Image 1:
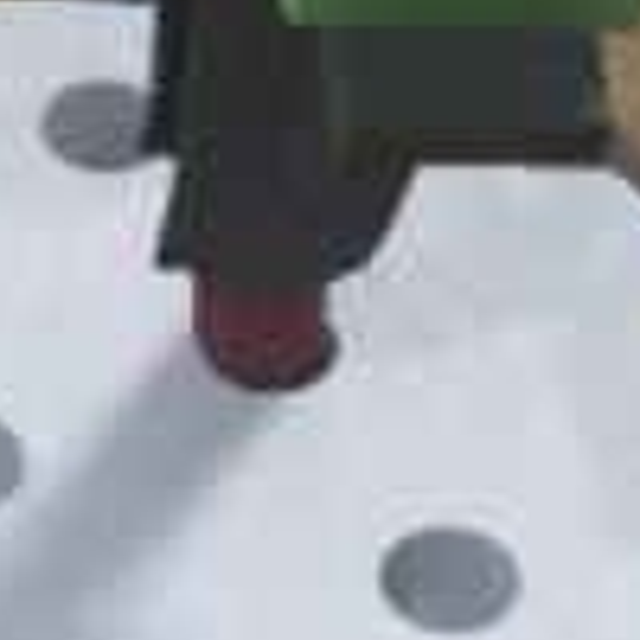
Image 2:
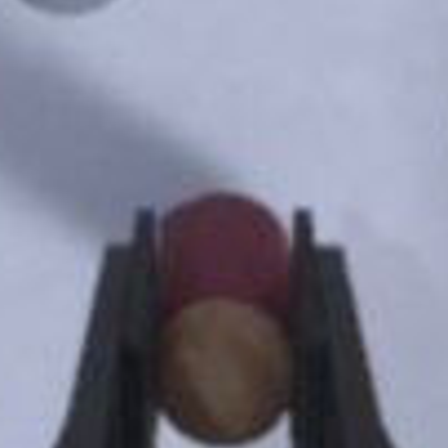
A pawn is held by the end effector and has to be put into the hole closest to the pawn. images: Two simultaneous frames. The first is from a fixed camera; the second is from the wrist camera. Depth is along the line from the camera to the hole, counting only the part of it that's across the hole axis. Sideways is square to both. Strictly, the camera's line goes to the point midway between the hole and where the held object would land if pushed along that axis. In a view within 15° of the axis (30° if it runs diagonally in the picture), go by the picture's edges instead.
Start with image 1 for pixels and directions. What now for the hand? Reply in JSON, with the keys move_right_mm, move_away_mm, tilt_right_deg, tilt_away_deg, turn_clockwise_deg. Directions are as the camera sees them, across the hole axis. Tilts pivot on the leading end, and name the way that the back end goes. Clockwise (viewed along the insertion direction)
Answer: {"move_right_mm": 1.3, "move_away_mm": -1.2, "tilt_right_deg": 1, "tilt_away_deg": 9, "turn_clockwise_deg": 0}
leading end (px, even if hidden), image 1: (259, 326)
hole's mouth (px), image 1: (270, 344)
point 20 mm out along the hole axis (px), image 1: (279, 203)
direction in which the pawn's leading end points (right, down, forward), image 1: [-0.05, 0.51, 0.86]
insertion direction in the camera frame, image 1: [-0.07, 0.64, 0.77]
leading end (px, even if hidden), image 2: (223, 255)
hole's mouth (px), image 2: (208, 262)
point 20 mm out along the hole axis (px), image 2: (241, 339)
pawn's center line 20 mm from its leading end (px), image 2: (223, 324)
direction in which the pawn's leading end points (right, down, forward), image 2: [0.00, -0.34, 0.94]
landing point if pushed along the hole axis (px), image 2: (221, 251)
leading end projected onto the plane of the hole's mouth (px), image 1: (258, 334)

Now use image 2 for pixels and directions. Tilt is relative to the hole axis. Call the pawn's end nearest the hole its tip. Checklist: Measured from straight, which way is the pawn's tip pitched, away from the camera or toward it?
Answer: The tip is pitched 6° away from the camera.
